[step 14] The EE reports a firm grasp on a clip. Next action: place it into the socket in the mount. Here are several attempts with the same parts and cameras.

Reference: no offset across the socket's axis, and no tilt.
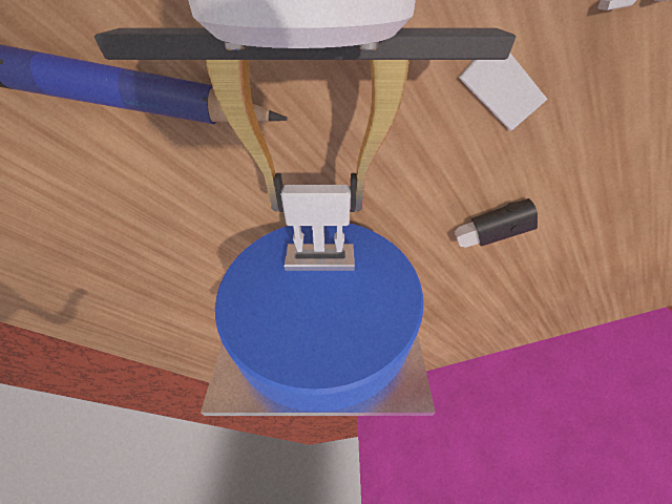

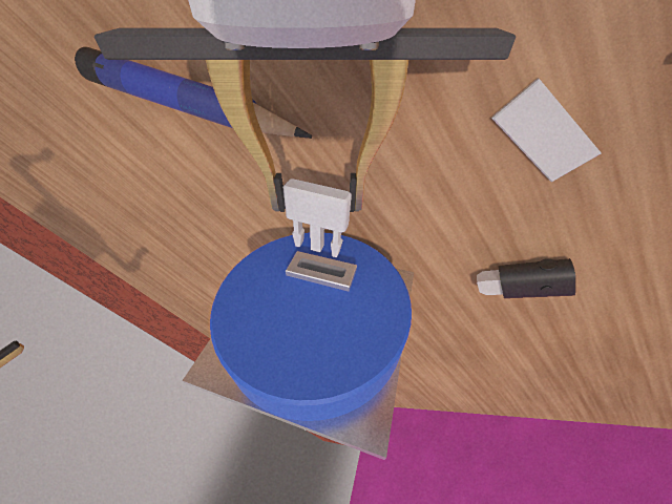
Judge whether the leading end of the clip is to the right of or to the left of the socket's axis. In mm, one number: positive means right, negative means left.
-1.5
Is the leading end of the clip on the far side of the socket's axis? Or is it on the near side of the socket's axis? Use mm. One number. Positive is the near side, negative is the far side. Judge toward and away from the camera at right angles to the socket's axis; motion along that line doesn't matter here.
-2.4
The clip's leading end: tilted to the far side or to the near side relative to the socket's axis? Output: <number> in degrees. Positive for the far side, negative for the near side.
+1
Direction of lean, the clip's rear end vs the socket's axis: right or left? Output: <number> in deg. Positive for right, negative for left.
+2
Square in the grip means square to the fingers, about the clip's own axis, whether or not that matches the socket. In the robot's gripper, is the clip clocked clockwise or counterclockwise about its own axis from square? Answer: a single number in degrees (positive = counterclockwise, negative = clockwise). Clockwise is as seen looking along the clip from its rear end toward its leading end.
-19
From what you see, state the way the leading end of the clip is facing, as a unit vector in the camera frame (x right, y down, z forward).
[-0.04, 0.69, 0.72]

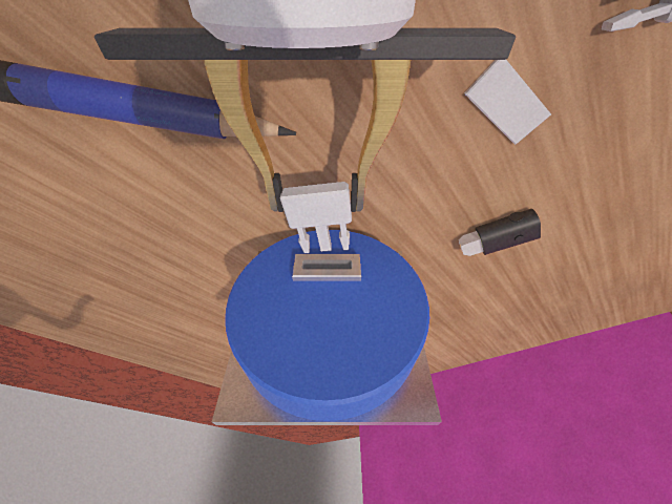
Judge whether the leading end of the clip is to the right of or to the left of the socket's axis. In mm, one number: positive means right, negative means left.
-0.1
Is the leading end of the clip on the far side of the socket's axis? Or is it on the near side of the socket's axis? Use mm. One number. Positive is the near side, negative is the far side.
-2.5
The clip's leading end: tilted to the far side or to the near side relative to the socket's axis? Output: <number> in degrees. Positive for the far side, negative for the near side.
0
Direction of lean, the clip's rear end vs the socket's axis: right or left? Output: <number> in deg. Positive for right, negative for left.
-7
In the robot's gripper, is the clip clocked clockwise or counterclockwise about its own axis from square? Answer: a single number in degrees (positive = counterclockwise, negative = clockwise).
0
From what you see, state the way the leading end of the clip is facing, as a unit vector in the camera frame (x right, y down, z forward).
[0.12, 0.68, 0.72]

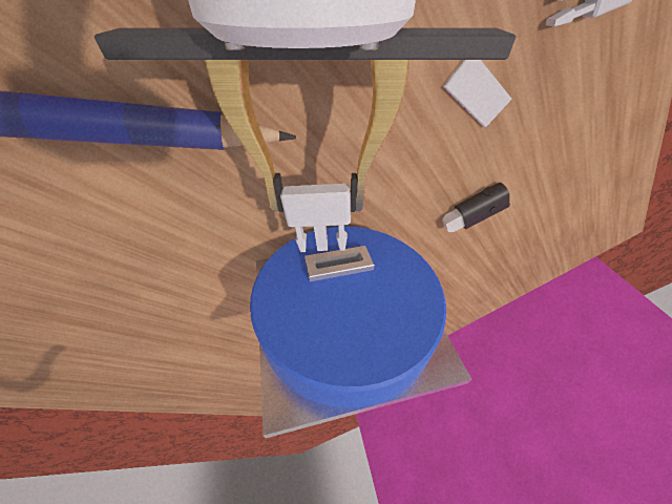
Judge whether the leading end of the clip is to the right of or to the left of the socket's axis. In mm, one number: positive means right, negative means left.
-8.7
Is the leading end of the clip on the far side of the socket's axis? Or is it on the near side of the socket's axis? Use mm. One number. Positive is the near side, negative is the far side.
+2.1
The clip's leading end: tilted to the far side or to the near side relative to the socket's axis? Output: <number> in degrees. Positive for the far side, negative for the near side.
+1
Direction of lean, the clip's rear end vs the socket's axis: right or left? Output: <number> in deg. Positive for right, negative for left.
-3
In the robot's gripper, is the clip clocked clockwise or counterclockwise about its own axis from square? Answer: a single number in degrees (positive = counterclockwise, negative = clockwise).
0
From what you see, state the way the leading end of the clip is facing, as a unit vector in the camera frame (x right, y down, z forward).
[0.06, 0.68, 0.73]

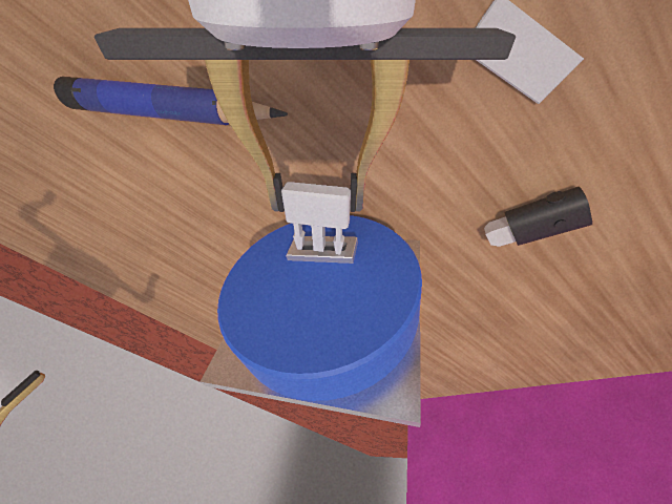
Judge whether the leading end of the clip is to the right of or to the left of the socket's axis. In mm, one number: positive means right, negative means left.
-1.4
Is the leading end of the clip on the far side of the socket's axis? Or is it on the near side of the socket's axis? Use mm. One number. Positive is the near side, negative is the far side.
+3.8
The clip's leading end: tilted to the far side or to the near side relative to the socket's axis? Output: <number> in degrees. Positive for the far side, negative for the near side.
+4
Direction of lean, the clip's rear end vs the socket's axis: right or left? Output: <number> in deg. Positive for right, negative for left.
+8
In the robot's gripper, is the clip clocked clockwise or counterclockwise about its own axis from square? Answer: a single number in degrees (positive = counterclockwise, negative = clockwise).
-10
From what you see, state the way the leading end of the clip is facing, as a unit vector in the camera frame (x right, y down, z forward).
[0.00, 0.69, 0.72]

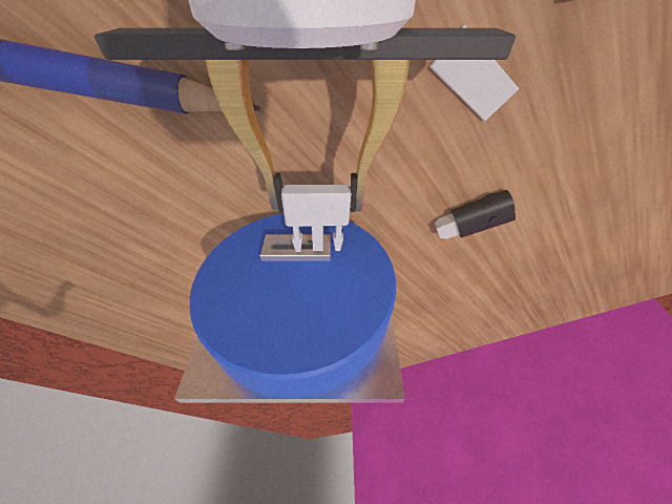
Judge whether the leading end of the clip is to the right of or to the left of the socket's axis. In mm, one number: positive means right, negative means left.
+11.3
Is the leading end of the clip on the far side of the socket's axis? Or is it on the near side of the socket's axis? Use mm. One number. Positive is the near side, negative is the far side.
+6.1
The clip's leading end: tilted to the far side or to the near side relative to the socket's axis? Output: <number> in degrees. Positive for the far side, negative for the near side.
0
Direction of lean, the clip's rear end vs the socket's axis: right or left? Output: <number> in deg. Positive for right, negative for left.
+2
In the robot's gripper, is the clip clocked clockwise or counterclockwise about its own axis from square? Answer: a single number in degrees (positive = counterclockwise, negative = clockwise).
+3
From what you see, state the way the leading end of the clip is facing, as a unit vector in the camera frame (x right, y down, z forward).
[-0.03, 0.68, 0.73]
